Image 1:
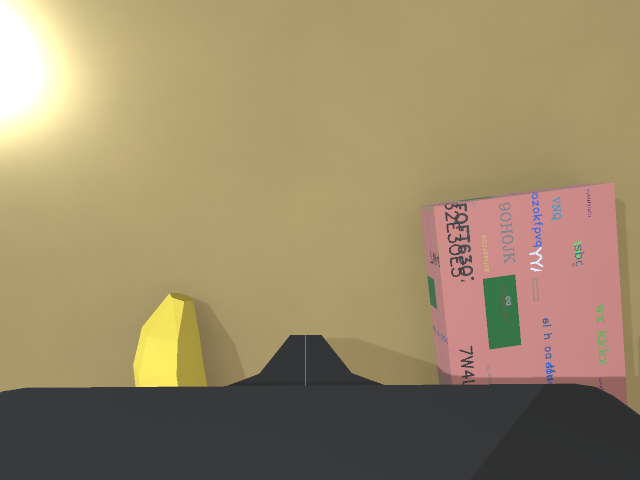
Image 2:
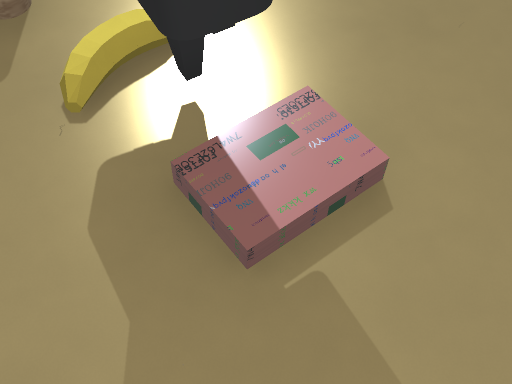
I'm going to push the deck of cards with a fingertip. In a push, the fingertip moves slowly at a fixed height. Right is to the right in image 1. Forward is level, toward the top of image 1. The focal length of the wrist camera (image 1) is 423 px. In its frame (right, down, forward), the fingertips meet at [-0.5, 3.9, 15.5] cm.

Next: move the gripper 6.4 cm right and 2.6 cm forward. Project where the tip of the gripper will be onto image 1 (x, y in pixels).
[479, 274]

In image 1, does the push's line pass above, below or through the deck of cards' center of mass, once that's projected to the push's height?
Above it

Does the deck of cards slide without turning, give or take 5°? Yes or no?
No
